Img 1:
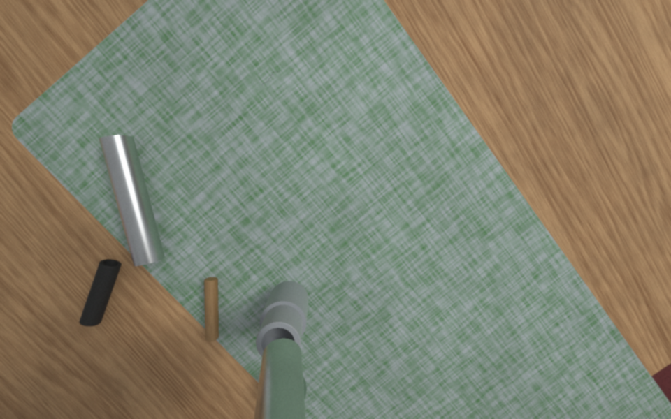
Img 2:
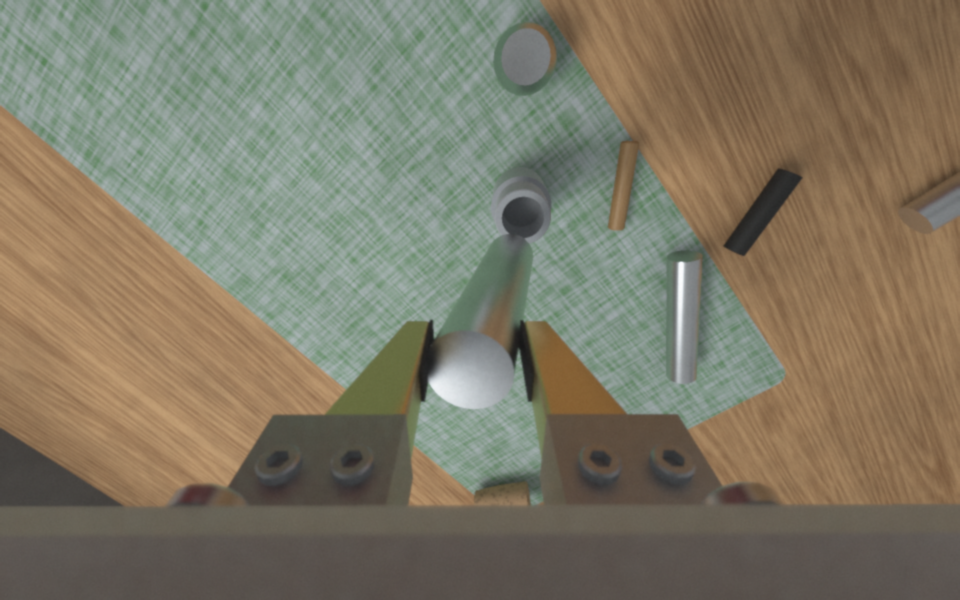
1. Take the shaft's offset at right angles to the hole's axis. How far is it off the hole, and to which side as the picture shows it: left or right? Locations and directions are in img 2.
5.7 mm to the left
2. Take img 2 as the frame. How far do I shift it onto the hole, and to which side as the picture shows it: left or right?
5.7 mm to the right
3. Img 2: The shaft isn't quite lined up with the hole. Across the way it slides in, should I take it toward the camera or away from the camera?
toward
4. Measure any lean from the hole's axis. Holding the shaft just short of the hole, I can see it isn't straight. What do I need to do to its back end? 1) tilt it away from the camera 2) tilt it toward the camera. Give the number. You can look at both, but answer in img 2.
1
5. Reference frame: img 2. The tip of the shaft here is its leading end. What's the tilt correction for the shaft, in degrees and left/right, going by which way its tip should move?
6° left
